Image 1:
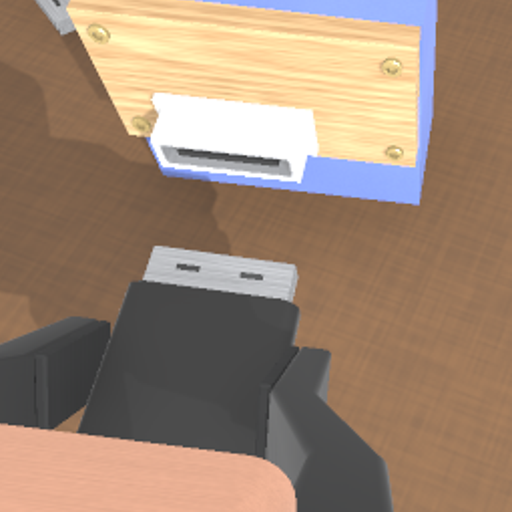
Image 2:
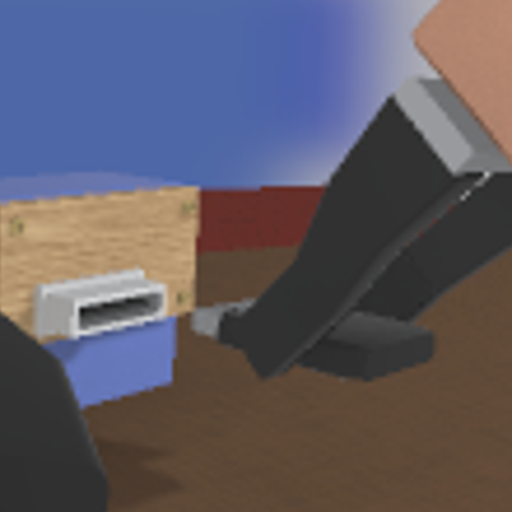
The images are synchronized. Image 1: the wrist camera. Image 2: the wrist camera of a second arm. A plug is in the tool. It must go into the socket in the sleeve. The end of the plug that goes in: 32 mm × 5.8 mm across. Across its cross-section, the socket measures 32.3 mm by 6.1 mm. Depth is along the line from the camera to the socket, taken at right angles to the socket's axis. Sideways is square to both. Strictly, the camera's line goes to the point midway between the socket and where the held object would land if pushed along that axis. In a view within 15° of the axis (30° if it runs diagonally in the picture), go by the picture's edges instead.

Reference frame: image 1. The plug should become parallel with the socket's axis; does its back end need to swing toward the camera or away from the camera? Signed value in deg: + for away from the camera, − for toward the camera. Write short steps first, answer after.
If it were straight, the plug would be seen about 60° from end-on
It's seen about 60° from end-on
Its back end leans 60 - 60 = 0°
Final answer: 0
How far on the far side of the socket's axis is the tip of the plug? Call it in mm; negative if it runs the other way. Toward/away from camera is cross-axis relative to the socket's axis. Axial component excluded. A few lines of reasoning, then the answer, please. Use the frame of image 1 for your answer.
Image 1: tip at (227, 261), socket at (227, 161)
Image 2: tip at (232, 313), socket at (121, 309)
Let g be the gap along the axis, d the offset away from image 1's camera, and s the offset to the right in image 1
s ≈ 6.6 mm
In image 1 it looks 21.2 mm out along the axis: 0.8 g + 0.6 d - 0.01 s = 21.2
In image 2 it looks -7.0 mm across the axis (down is positive): 1.0 d + 0.05 s = -7.0
Solving: g = 32.1 mm, d = -7.3 mm
Final answer: -7.3
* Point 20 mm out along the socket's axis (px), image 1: (207, 225)
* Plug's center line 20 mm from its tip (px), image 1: (205, 338)
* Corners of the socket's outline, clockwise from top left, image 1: (160, 145), (288, 160), (292, 176), (167, 162)
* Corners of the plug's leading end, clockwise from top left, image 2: (193, 308), (269, 296), (267, 317), (191, 331)
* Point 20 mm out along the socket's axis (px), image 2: (174, 324)
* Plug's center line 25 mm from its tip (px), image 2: (309, 332)
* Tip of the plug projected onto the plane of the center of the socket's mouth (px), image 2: (143, 290)
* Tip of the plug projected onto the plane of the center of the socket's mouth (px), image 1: (258, 153)
